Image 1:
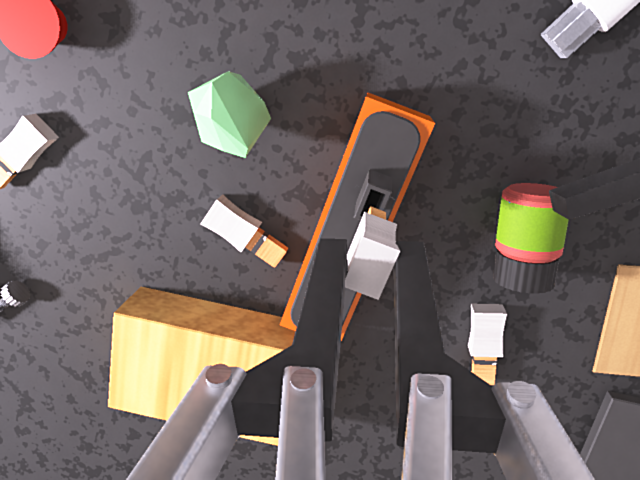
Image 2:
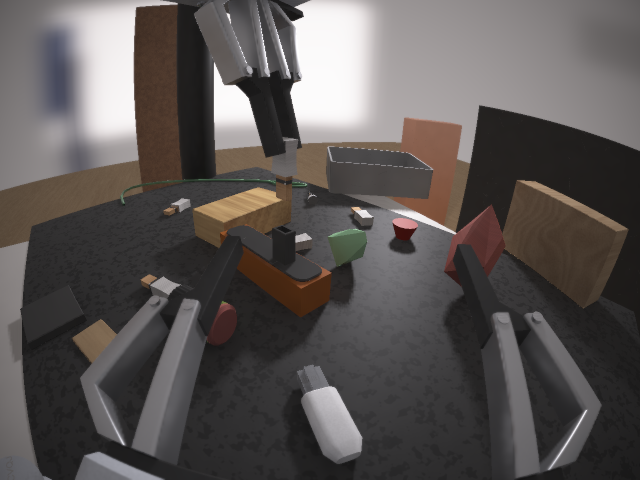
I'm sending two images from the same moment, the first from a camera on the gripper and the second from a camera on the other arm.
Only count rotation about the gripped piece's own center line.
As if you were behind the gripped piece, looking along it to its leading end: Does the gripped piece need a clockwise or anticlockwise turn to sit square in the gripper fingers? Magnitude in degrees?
19.7° anticlockwise
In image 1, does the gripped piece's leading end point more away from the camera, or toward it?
away
